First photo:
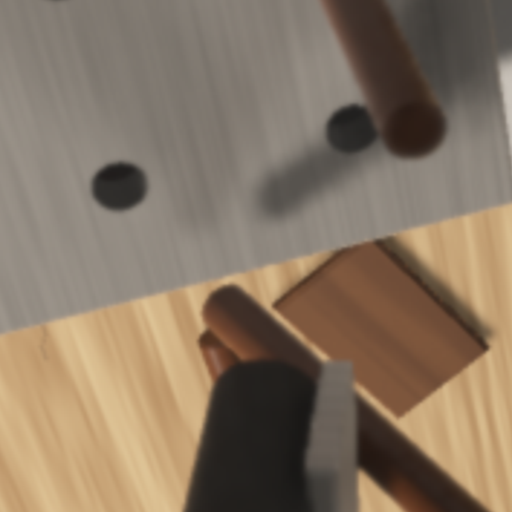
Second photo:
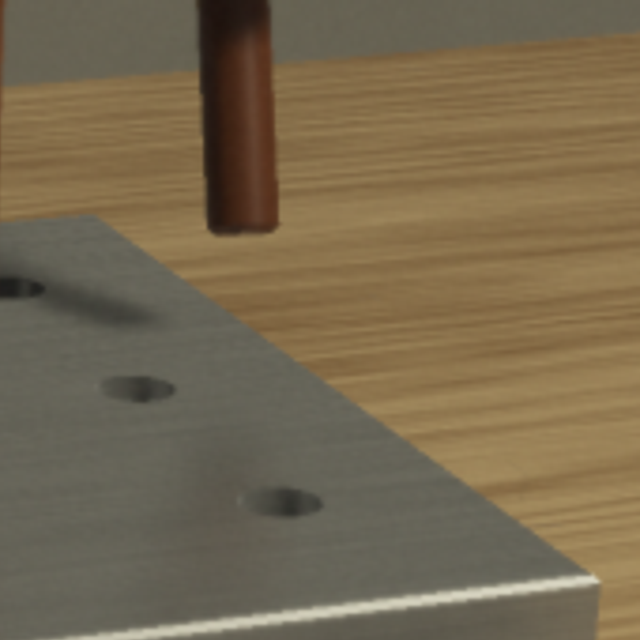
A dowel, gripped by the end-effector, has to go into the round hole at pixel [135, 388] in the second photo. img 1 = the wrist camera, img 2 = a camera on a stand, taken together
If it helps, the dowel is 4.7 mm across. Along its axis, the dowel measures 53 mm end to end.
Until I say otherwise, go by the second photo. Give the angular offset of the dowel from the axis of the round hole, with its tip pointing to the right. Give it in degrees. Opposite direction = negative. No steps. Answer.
6
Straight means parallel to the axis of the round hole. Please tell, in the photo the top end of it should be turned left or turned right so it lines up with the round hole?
right
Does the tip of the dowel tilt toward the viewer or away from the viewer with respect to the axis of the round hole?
Toward
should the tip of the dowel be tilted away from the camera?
yes
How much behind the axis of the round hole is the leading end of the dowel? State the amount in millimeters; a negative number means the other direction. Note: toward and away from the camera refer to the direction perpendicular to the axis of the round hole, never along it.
9.4
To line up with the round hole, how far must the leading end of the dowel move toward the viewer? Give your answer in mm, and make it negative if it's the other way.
9.4
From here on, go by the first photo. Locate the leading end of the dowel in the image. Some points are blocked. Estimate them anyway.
(221, 304)
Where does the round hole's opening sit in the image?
(119, 186)
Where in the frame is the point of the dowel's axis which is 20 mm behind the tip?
(346, 418)
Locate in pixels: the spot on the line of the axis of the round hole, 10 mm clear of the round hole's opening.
(135, 247)
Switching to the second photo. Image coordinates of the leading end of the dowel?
(243, 234)
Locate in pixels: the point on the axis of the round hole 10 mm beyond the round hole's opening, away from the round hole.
(142, 235)
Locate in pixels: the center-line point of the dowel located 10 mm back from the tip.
(236, 76)
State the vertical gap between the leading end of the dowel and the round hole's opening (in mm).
7.5 mm
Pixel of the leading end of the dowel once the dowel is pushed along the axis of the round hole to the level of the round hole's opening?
(237, 346)
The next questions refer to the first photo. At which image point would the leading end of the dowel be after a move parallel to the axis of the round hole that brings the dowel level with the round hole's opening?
(207, 258)
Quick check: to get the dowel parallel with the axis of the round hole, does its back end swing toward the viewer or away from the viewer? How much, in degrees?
Toward, 4°
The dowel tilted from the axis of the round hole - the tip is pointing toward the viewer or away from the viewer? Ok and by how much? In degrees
Toward, 4°
